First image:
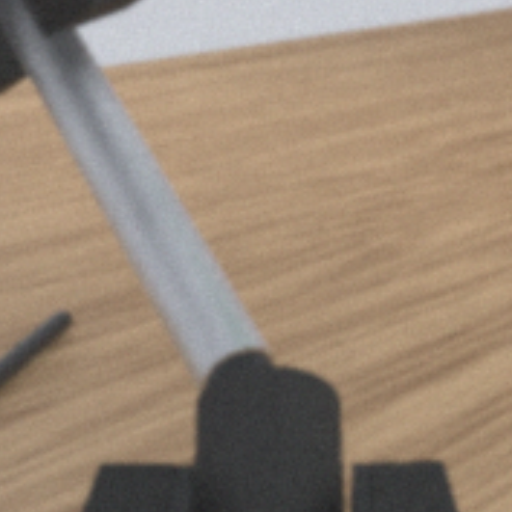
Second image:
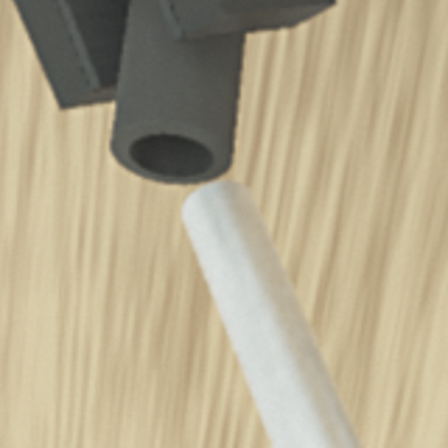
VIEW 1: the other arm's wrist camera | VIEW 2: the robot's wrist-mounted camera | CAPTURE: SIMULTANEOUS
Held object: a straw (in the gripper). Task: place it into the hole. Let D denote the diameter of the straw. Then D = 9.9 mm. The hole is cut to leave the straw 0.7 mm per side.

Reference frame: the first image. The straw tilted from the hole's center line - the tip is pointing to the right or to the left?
right

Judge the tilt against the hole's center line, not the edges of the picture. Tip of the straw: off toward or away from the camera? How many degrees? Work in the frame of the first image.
Toward, 9°

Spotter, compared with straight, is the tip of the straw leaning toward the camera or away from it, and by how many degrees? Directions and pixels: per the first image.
Toward the camera, 9°

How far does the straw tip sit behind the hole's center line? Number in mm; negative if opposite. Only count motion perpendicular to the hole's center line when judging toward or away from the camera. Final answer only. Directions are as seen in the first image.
6
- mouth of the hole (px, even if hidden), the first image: (268, 401)
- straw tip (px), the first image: (238, 377)
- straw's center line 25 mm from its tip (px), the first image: (163, 245)
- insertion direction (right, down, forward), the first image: [0.06, 0.75, -0.65]
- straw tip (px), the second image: (217, 206)
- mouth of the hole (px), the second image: (171, 156)
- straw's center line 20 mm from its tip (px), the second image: (263, 316)
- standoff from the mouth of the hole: 7 mm
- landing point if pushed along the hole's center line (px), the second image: (222, 163)
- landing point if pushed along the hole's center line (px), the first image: (238, 428)

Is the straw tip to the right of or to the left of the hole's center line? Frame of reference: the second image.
right

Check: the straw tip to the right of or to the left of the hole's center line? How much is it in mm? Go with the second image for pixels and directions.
right, 7 mm
